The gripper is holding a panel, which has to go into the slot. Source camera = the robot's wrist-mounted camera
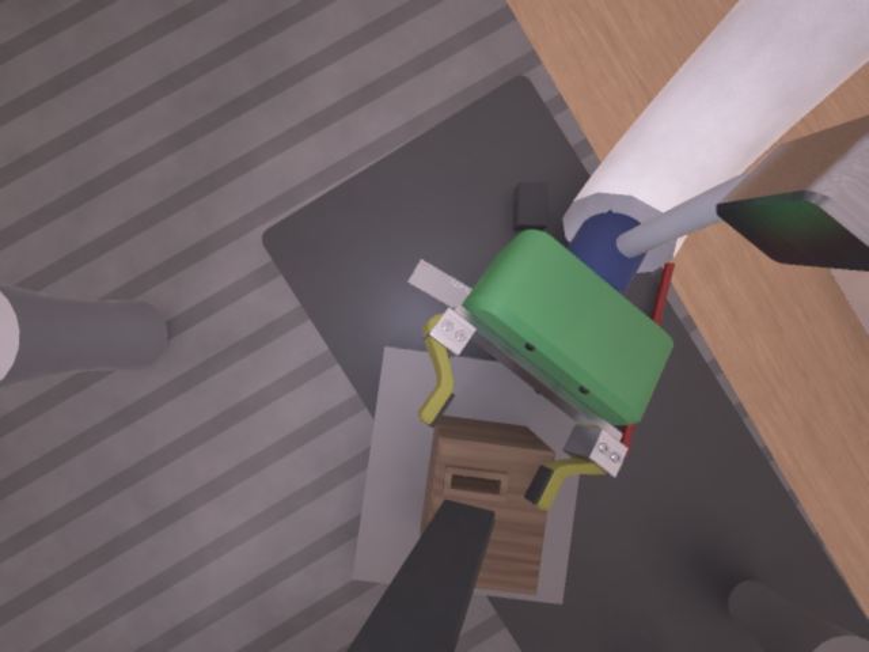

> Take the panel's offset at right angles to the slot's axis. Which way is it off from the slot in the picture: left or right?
Left
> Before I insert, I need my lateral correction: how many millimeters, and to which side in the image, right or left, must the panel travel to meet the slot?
6.7 mm, right
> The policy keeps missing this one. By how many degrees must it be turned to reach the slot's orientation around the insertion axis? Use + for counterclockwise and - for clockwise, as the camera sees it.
-5.9°
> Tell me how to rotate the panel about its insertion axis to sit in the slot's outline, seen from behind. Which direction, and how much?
Clockwise, 5.9 degrees
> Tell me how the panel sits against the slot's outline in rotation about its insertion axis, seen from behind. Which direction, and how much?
Counterclockwise, 5.9 degrees
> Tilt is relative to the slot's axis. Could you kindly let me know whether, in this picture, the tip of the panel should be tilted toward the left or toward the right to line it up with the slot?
The tip should be tilted toward the left.
